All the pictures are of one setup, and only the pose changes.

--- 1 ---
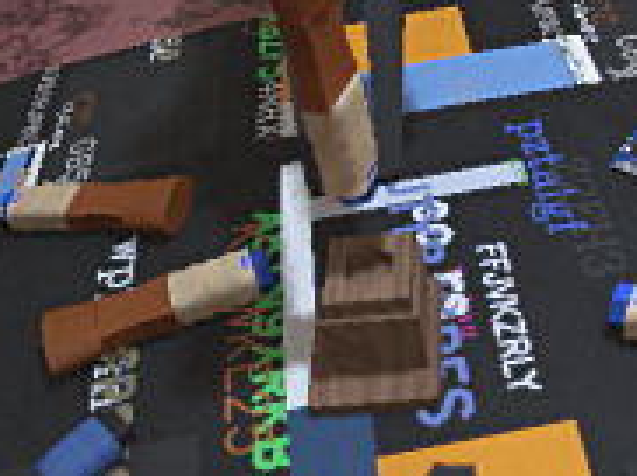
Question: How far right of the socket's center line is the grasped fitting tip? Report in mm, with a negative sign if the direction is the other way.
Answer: 2.0

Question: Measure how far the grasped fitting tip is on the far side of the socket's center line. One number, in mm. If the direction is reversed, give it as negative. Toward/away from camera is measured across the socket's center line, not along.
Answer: 8.8
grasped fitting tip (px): [356, 190]
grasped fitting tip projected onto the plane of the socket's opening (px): [369, 245]

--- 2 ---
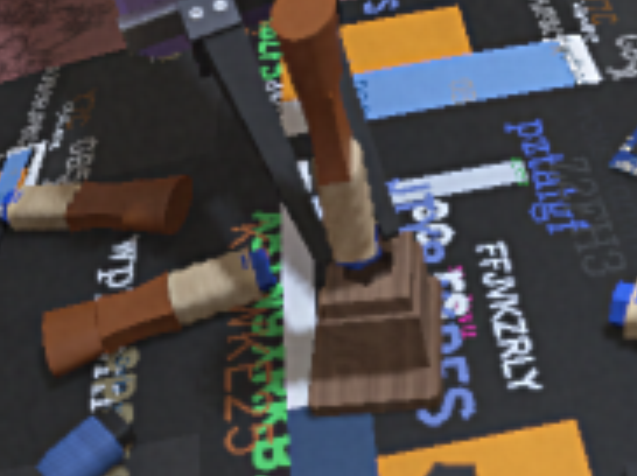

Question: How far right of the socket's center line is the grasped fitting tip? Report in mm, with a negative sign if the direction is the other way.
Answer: -2.1

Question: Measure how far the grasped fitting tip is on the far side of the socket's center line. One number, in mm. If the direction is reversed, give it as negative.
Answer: 2.7
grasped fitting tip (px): [357, 253]
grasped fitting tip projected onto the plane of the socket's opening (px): [360, 261]

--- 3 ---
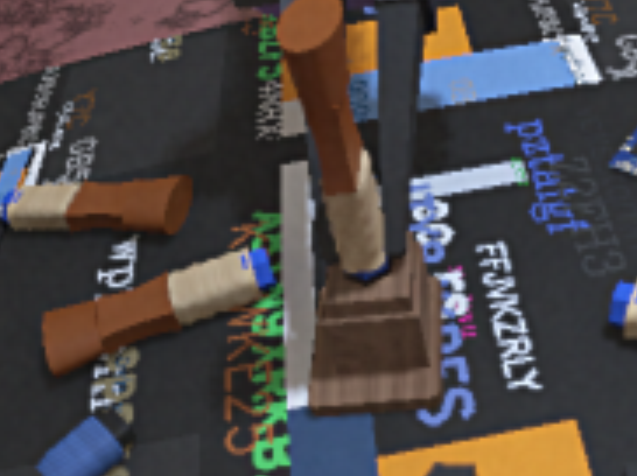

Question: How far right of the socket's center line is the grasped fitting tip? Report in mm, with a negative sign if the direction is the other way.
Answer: 0.0

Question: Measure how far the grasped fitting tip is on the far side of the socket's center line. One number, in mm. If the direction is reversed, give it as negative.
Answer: 0.0
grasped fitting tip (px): [367, 262]
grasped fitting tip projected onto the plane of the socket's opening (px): [368, 265]
